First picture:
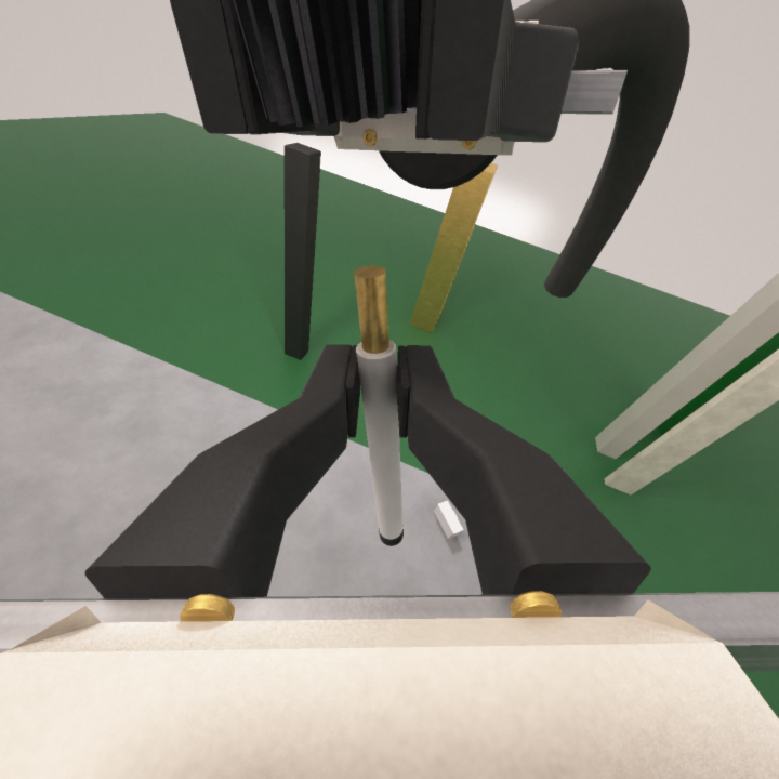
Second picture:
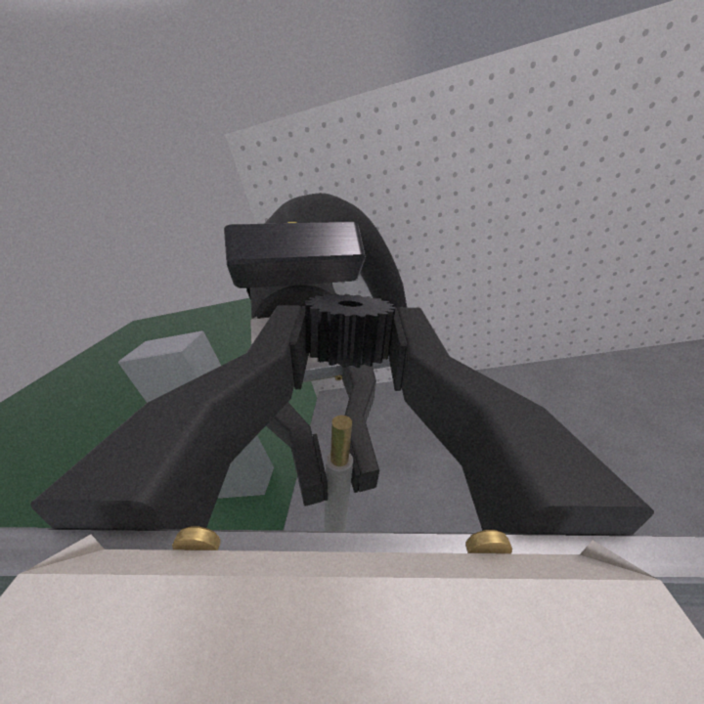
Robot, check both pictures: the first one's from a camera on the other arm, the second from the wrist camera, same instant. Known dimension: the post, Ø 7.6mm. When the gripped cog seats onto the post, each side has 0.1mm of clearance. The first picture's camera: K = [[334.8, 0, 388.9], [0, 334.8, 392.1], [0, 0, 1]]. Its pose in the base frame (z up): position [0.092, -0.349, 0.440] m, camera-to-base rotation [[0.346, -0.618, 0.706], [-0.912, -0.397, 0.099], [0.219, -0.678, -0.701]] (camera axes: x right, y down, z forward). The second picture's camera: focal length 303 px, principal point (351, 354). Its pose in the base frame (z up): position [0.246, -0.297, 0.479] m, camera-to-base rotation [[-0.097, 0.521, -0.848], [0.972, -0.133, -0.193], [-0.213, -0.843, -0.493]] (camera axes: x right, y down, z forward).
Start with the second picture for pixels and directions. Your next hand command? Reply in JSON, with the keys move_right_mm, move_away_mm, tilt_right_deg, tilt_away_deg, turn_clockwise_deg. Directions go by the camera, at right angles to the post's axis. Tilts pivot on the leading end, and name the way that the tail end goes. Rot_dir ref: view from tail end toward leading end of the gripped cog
{"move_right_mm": -0.2, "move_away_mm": -3.3, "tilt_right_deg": 0, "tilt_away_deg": -9, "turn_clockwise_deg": 0}
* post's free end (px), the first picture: (369, 271)
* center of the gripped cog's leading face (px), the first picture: (348, 106)
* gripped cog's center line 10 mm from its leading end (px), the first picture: (336, 19)
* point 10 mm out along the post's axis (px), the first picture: (365, 225)
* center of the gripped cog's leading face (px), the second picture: (347, 349)
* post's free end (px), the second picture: (342, 422)
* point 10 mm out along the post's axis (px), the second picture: (343, 401)
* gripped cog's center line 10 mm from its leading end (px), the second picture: (349, 320)
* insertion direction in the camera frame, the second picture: [-0.07, 0.85, 0.53]
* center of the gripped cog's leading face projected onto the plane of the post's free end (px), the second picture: (343, 416)
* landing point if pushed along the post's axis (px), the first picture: (364, 276)
